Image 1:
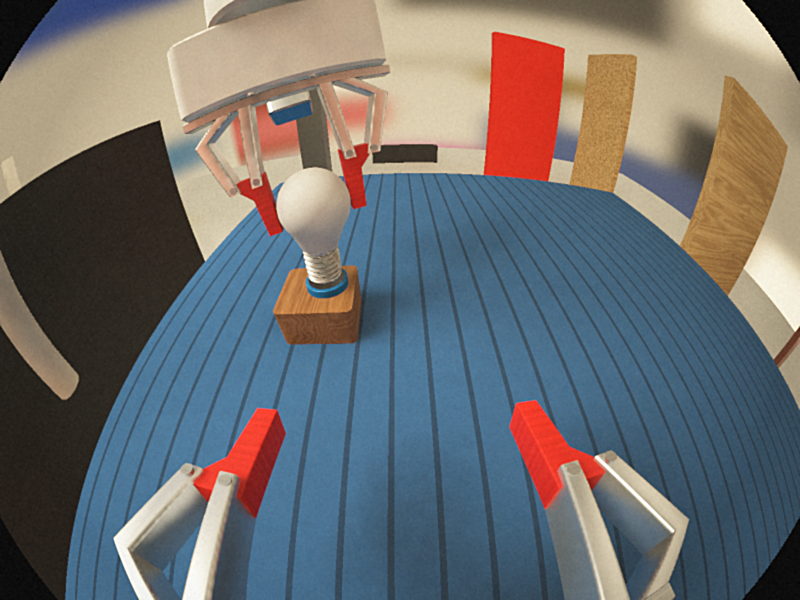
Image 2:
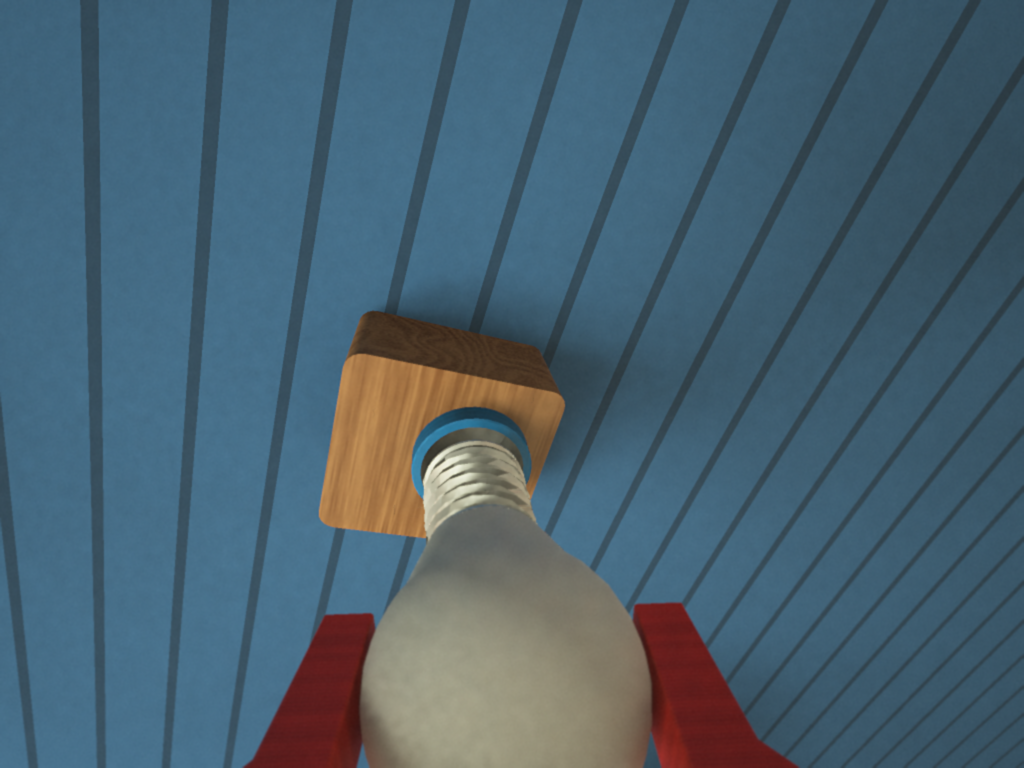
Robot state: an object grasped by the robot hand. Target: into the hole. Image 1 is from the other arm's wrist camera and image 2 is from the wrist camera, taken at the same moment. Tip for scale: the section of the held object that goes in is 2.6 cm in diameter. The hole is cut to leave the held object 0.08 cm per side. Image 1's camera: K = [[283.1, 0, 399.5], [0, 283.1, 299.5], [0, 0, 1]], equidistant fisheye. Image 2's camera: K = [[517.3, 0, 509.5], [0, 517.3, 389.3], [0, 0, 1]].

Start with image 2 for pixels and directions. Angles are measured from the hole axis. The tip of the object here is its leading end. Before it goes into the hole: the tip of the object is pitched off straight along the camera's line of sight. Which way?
Toward the lens

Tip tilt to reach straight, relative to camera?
2° away from the camera.

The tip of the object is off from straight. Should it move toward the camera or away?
away

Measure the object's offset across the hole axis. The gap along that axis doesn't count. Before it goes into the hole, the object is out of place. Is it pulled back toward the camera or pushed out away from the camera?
Pulled back

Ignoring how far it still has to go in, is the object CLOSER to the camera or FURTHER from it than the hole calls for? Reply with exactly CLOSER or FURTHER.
CLOSER

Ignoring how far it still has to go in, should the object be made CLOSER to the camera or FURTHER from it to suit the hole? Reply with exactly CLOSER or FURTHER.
FURTHER
